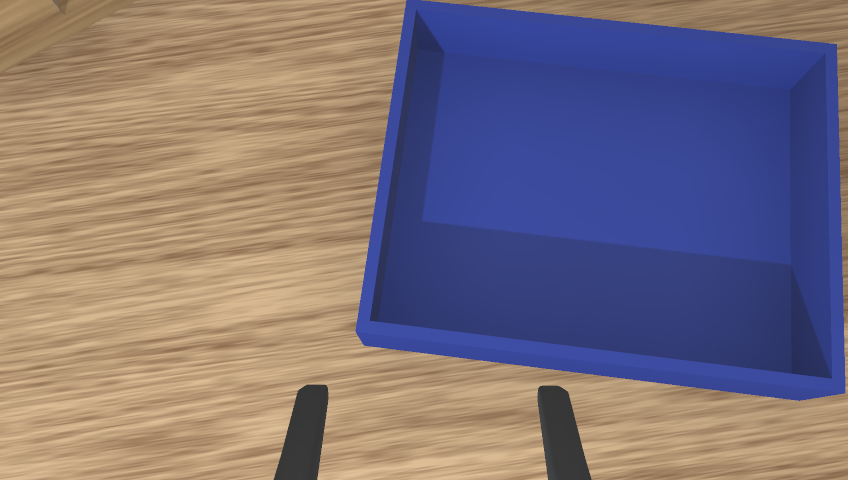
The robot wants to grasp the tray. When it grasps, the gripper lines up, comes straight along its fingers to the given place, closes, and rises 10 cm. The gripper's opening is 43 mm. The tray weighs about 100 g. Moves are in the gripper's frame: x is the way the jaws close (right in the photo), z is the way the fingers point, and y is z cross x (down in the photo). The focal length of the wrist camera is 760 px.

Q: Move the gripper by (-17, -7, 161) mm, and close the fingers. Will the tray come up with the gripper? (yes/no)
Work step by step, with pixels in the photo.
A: Open fingertips: (332, 68) and (447, 68)
Their height above the table: 12 mm
Way in: clear.
The fingers overlap it by 31 mm from their tips.
Width at the pads: 6 mm
Once gripped, the pads press on it head-on.
Weight: about 100 g
Center of mass: (595, 201)
The pads can hold that.
Answer: yes
